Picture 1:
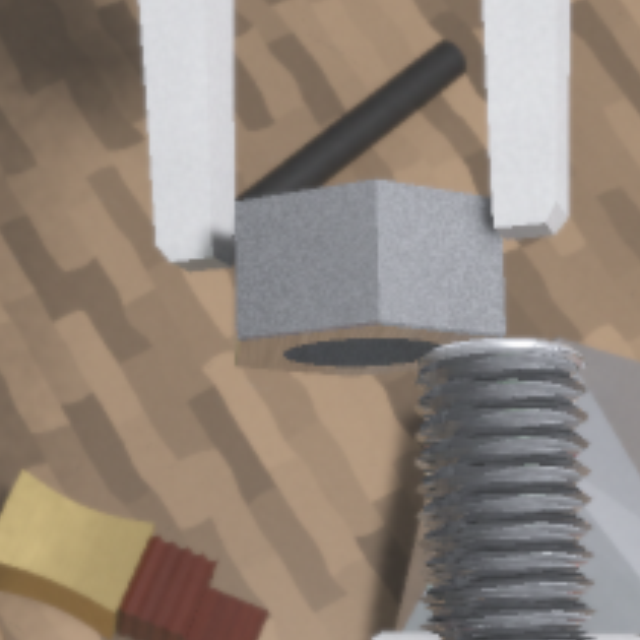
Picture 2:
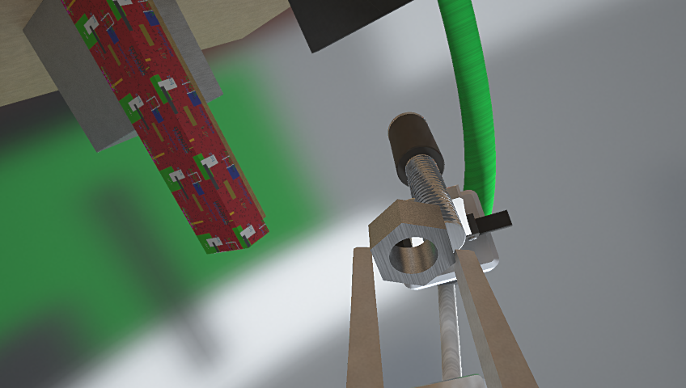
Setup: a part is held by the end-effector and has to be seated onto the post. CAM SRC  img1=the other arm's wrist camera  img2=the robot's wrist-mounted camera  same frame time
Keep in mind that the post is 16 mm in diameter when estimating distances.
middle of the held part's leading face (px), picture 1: [364, 353]
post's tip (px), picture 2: [445, 239]
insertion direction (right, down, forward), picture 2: [0.01, -0.48, 0.88]
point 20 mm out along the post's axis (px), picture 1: [492, 156]
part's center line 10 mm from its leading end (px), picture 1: [361, 254]
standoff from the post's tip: 3.2 mm
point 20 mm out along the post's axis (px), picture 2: [456, 273]

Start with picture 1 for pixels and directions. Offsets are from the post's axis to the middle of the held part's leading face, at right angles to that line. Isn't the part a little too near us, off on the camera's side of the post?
No
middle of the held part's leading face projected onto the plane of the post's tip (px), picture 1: [364, 384]
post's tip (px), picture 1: [498, 358]

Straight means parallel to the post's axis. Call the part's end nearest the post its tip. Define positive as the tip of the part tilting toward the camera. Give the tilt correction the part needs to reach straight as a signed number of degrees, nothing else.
5

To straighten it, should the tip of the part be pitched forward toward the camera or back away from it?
The tip should be pitched forward toward the camera.
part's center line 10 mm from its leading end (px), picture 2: [412, 248]
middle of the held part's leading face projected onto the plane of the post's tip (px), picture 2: [407, 225]
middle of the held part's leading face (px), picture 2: [408, 230]

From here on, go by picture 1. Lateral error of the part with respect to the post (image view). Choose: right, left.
Left

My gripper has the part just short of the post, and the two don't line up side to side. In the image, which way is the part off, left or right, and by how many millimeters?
Left, 12.8 mm
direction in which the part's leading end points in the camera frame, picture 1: [0.02, 0.99, -0.13]

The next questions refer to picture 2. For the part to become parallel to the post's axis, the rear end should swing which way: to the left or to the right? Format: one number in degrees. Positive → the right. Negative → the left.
+1
